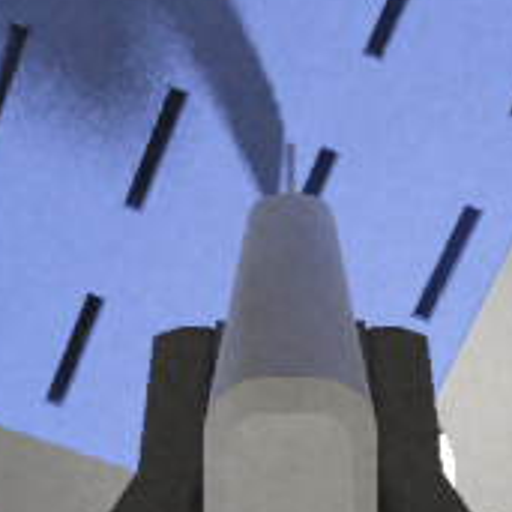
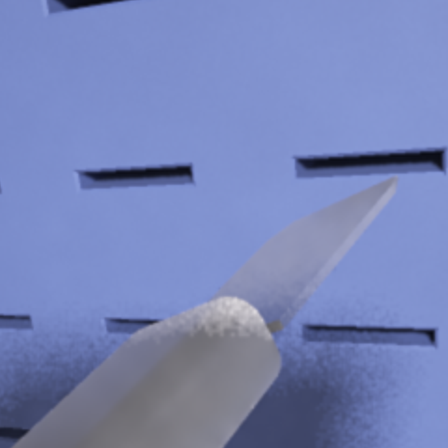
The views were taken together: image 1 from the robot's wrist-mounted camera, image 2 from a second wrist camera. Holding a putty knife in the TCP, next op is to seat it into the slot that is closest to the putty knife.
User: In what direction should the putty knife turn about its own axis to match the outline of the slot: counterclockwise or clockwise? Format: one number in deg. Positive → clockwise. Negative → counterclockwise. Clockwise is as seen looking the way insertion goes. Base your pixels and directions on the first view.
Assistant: 23
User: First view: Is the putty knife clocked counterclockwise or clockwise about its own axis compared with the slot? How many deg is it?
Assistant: Counterclockwise, 23°
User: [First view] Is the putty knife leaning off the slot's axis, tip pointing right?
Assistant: Yes
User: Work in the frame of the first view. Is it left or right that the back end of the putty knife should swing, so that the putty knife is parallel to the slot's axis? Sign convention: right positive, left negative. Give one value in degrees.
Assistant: 2
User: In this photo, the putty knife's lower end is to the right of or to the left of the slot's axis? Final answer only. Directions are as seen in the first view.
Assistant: Left
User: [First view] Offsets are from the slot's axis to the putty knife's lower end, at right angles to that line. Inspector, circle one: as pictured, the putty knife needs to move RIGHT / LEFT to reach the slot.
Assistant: Right
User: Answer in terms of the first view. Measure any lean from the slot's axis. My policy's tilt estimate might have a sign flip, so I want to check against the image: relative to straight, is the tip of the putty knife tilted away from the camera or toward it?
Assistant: The tip is tilted away from the camera.
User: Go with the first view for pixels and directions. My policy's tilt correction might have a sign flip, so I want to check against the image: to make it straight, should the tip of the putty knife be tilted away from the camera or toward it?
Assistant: The tip should be tilted toward the camera.
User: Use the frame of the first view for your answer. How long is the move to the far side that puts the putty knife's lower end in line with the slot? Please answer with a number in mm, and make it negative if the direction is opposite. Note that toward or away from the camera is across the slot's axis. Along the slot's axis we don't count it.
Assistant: 4.7
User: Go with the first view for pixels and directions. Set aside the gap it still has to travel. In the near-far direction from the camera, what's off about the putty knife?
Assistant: It's too near the camera.
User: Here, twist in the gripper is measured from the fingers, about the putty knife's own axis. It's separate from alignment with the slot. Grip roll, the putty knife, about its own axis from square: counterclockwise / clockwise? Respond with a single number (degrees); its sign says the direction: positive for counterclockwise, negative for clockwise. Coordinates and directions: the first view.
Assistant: 0
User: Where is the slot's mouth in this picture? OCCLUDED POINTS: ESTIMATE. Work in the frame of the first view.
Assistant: (304, 207)
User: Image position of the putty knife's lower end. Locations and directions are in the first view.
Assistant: (290, 197)
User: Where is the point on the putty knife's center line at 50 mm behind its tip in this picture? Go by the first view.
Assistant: (290, 255)
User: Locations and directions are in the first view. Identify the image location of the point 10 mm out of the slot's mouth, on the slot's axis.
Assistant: (307, 222)
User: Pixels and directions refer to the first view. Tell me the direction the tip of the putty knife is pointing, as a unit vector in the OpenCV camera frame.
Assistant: [0.00, -0.16, 0.99]
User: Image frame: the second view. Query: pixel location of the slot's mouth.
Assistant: (365, 166)
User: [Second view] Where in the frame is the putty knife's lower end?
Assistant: (343, 201)
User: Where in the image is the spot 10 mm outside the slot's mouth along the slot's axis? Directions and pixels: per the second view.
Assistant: (352, 179)
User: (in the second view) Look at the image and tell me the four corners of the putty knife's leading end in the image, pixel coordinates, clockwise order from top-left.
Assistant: (294, 221), (395, 175), (397, 179), (296, 224)
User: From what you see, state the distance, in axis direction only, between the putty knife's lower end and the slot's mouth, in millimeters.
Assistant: 6.2 mm
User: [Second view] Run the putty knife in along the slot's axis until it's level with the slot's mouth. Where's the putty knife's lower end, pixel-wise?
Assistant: (351, 192)
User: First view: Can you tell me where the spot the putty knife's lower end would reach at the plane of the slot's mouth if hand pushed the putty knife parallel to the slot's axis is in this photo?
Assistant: (288, 188)
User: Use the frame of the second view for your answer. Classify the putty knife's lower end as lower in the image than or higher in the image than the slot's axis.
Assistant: Lower
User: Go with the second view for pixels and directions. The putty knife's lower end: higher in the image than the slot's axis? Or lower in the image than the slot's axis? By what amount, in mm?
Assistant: Lower, 5.0 mm
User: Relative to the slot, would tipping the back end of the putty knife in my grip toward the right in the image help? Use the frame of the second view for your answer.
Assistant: Yes
